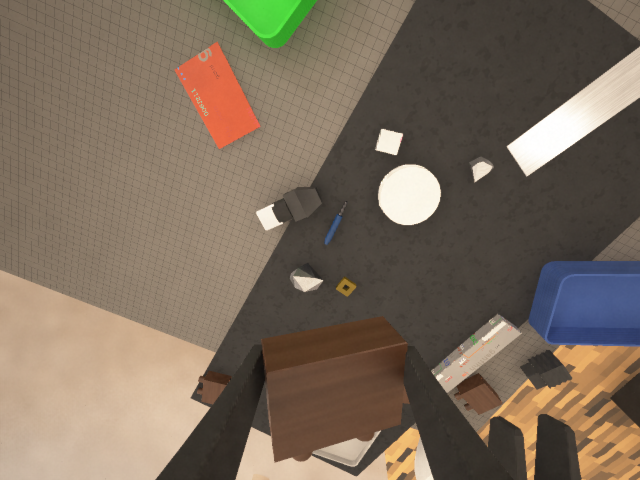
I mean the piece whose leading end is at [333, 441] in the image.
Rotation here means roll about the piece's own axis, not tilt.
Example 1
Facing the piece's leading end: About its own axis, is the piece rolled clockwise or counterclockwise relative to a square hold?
clockwise
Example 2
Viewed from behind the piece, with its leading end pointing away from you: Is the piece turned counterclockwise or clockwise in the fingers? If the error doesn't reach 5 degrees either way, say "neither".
counterclockwise
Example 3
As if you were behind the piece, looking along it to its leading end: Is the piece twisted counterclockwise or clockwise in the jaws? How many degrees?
19 degrees counterclockwise
